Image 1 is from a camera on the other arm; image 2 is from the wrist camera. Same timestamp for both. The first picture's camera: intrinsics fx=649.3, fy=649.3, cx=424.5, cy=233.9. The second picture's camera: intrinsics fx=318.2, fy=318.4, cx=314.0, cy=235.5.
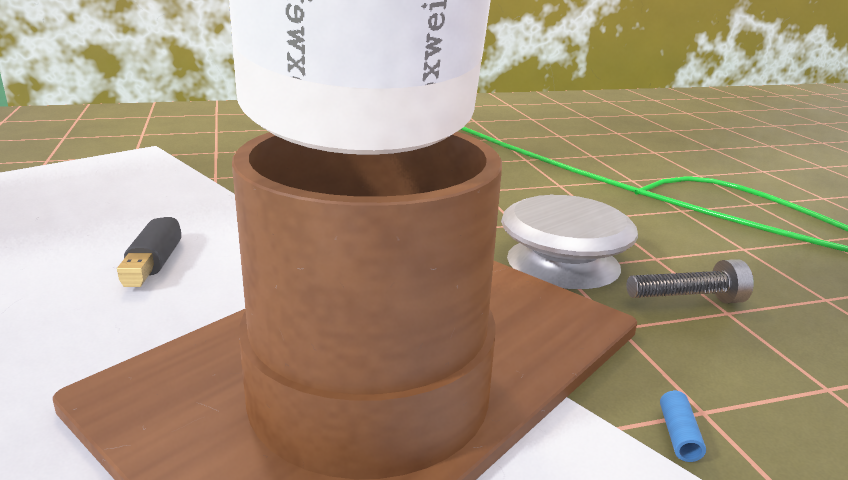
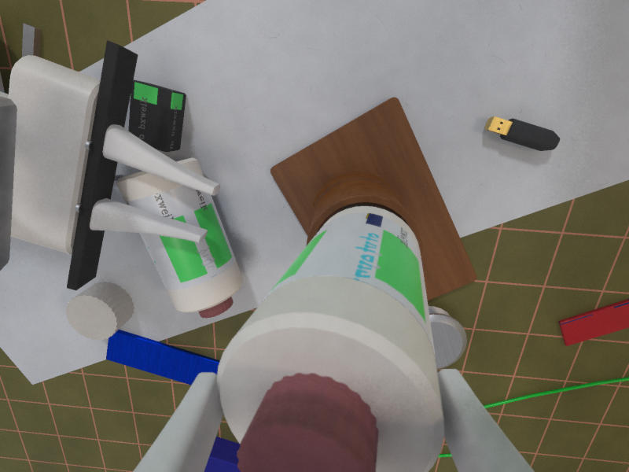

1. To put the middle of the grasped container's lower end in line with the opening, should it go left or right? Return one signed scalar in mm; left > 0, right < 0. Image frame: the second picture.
+1
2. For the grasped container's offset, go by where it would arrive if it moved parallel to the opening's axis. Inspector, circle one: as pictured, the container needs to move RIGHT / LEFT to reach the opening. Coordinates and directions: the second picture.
Left
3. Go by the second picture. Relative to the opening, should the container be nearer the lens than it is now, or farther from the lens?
Farther
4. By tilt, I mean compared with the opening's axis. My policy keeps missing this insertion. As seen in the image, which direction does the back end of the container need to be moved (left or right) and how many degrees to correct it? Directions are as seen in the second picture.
Right, 11 degrees
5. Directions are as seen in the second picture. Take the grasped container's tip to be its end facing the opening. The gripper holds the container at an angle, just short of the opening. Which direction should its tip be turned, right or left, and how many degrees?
Left, 11 degrees
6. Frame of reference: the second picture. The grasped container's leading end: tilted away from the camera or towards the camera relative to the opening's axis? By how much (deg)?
away, 3°
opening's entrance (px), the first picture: (369, 153)
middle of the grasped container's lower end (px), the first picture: (357, 103)
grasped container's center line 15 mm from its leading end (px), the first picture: (360, 33)
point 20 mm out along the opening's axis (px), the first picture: (369, 61)
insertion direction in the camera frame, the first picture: [-0.04, 0.91, 0.42]
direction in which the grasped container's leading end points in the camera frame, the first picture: [-0.09, 0.81, 0.57]
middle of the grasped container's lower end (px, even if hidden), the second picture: (365, 256)
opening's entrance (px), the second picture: (363, 251)
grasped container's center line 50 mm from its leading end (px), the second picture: (349, 312)
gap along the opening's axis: 11 mm
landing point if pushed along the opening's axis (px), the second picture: (363, 247)
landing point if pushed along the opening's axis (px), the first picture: (358, 154)
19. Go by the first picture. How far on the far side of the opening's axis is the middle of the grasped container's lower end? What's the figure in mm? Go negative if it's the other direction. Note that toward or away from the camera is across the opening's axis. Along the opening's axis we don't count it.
-1
